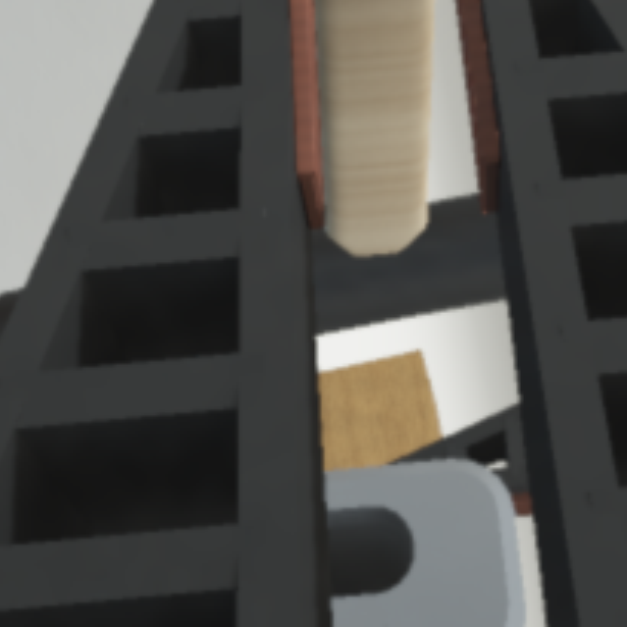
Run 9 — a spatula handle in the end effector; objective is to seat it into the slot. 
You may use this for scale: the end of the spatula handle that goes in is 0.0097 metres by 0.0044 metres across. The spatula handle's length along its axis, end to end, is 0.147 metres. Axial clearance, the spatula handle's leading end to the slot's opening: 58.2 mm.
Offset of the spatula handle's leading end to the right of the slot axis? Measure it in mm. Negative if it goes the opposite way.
+8.4
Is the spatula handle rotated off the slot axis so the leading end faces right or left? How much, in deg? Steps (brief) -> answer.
Leading end at [375, 241]
30 mm back along its center line: [374, 53]
If it were straight, that would be at [355, 79]
The difference has a component of 23.6 px right
At about 12.33 px/mm, that's 23.6 / 12.33 = 1.9 mm
Its back end leans asin(1.9 / 30) = 4° that way, so its leading end points left
Final answer: Left, 4°
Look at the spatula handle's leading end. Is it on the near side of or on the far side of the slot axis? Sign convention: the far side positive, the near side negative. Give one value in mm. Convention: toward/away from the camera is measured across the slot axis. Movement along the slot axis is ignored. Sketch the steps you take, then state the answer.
Leading end at [375, 241], slot at [351, 551]
Gap along the axis ≈ 58.2 mm
Pushed straight in, it lands at [400, 441]
Its miss has a component of 97.6 px to the far side
Scale that way ≈ 8.28 px/mm
Offset = 97.6 / 8.28 = 11.8 mm
Final answer: +11.8
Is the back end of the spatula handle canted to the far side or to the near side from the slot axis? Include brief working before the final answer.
If it were straight, the spatula handle would be seen about 25° from end-on
It's seen about 30° from end-on
Its back end leans 30 - 25 = 5° to the far side, so its leading end points to the near side
Final answer: Far side
